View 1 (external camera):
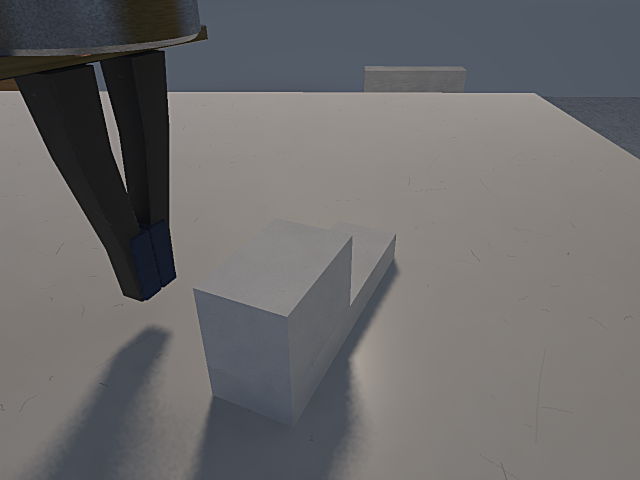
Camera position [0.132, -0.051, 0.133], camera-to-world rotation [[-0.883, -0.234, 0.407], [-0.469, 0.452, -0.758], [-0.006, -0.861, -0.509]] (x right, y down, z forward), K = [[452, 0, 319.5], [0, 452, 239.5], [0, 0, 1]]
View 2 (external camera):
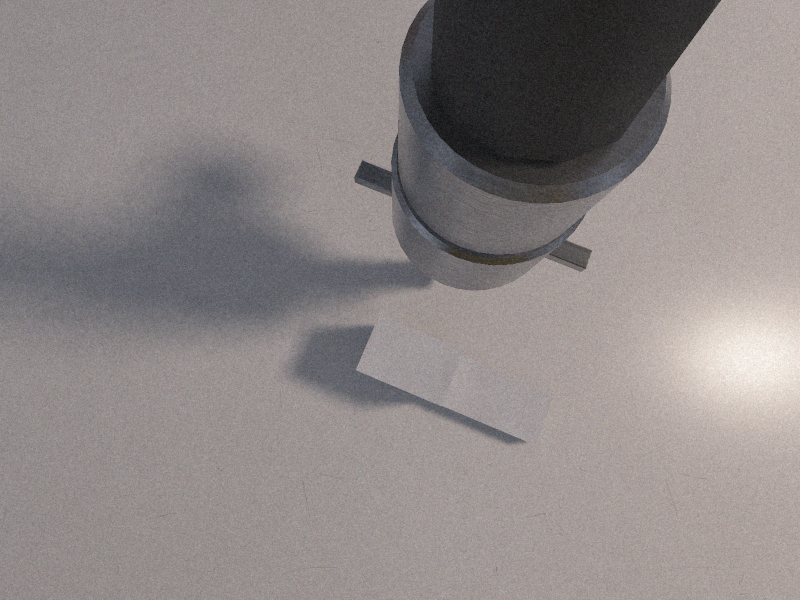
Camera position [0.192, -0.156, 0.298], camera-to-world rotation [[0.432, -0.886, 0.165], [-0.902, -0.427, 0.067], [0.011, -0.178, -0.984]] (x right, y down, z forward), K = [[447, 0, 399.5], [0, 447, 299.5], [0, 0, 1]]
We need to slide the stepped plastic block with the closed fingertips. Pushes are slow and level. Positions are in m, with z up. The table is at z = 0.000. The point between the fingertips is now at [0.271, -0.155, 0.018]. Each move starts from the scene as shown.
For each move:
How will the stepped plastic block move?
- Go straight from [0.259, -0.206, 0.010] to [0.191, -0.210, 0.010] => It slides, and turns clockwise by about 40° (seen from above).
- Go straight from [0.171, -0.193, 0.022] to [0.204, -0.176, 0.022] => It slides along with almost no turn.
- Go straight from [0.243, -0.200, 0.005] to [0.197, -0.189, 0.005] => It slides, and turns clockwise by about 25° (seen from above).
